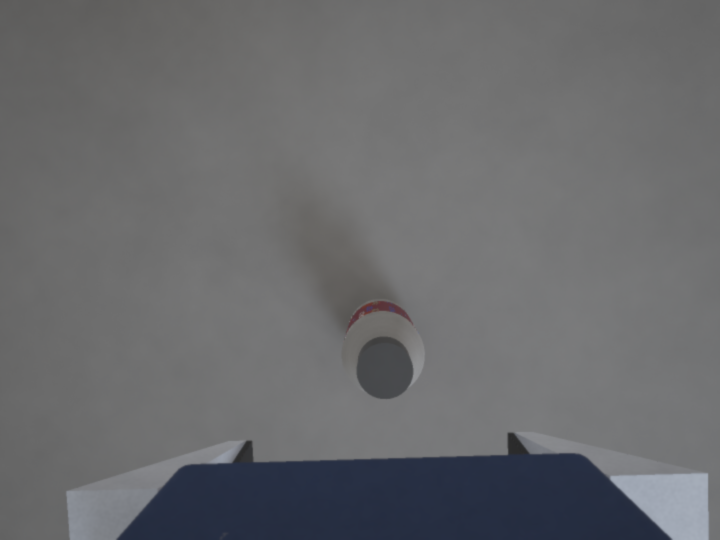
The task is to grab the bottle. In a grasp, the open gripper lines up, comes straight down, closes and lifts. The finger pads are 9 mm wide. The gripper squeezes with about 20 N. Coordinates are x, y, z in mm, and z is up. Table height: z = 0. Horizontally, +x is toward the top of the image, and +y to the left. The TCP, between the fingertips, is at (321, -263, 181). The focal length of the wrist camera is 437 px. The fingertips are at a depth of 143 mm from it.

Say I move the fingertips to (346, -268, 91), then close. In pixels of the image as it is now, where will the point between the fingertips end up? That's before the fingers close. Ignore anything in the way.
(385, 326)

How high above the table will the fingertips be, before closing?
91 mm

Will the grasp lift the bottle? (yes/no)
no
